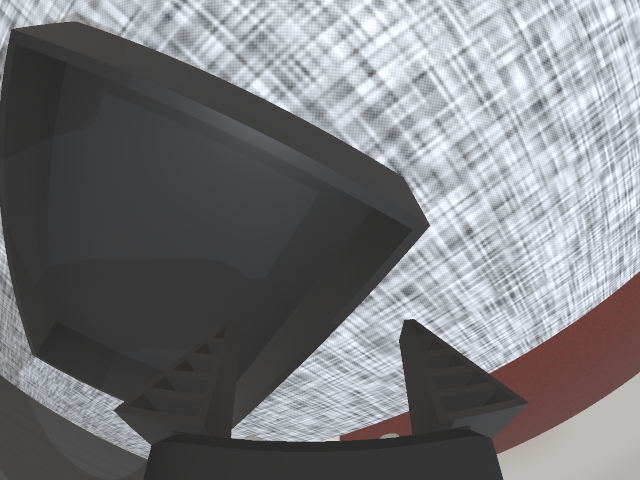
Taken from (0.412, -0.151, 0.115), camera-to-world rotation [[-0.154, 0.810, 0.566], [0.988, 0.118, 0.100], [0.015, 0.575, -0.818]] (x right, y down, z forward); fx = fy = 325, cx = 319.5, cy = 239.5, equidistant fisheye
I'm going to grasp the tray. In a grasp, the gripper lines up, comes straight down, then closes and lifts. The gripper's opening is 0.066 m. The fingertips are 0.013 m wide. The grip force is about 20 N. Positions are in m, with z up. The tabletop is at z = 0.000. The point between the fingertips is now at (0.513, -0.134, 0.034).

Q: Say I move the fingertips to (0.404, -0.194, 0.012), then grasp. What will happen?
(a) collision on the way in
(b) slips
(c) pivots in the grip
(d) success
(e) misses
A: a
